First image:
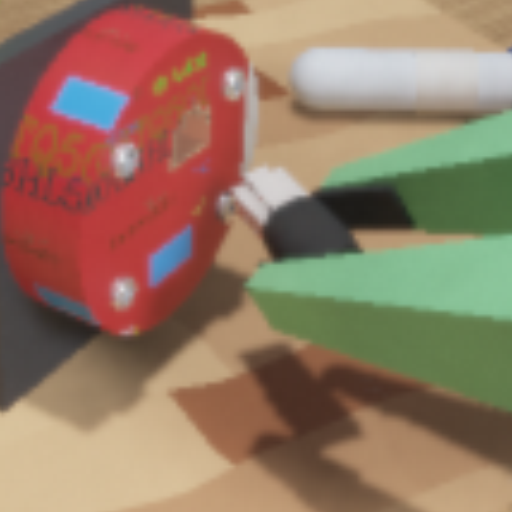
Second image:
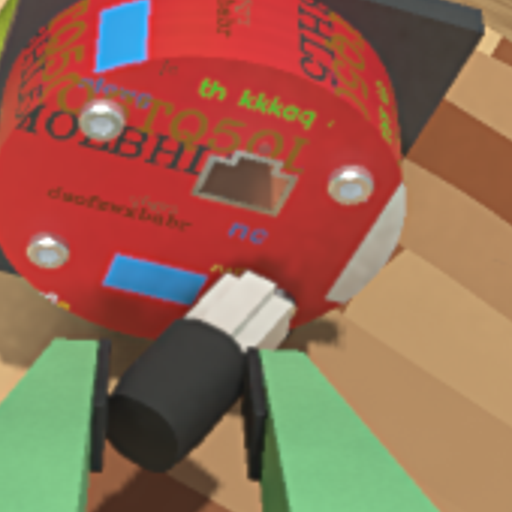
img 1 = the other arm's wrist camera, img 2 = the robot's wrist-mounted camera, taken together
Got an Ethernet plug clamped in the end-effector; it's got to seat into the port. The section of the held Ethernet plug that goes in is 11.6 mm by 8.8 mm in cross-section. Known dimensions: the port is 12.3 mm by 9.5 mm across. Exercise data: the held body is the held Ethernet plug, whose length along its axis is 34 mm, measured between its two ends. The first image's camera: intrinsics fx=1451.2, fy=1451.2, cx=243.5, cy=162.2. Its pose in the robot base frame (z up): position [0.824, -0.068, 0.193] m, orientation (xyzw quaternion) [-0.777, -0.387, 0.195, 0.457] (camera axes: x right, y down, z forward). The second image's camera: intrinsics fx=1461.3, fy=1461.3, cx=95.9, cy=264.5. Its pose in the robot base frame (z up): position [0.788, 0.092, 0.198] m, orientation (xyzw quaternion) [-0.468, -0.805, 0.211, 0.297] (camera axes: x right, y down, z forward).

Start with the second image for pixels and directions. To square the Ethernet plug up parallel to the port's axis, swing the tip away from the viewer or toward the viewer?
toward
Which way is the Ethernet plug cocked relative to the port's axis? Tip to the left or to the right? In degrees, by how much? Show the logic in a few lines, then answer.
Tip at [257, 303]
30 mm back along its center line: [154, 416]
If it were straight, that would be at [259, 466]
The difference has a component of 103.8 px to the left
At about 7.07 px/mm, that's 103.8 / 7.07 = 14.7 mm
Its back end leans asin(14.7 / 30) = 29° that way, so its tip points to the right
=> 29 deg right
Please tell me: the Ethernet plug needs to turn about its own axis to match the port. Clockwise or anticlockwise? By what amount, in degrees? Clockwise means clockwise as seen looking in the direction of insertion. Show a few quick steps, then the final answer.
Across its tip, its midline runs from [225, 288] to [290, 319]
Matched to the port, that would run from [227, 281] to [287, 326]
So it's rolled about 16° anticlockwise
=> 16 deg clockwise
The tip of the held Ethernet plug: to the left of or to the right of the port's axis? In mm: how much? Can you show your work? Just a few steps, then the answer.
Tip at [257, 303], port at [244, 185]
Gap along the axis ≈ 13.3 mm
Pushed straight in, it lands at [256, 240]
Its miss has a component of 12.4 px to the right
Scale that way ≈ 6.37 px/mm
Offset = 12.4 / 6.37 = 1.9 mm
=> 1.9 mm right
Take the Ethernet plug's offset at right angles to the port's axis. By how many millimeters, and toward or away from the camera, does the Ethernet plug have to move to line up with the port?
12.6 mm toward the camera.
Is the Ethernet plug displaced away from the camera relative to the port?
Yes
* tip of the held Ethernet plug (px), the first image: [258, 190]
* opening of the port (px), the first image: [190, 138]
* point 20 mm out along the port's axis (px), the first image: [273, 167]
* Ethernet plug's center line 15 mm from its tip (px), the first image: [292, 226]
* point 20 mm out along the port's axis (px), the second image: [244, 284]
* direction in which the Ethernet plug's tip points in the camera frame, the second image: [0.56, -0.52, 0.65]
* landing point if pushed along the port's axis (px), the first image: [205, 170]
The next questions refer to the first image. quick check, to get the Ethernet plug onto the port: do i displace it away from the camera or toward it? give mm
toward the camera, 11.5 mm
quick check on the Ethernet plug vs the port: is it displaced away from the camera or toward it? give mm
away from the camera, 11.5 mm
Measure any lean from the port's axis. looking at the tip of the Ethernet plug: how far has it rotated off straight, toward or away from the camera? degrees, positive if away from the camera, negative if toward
+27°
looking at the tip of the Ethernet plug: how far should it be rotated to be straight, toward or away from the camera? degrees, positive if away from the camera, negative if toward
-27°
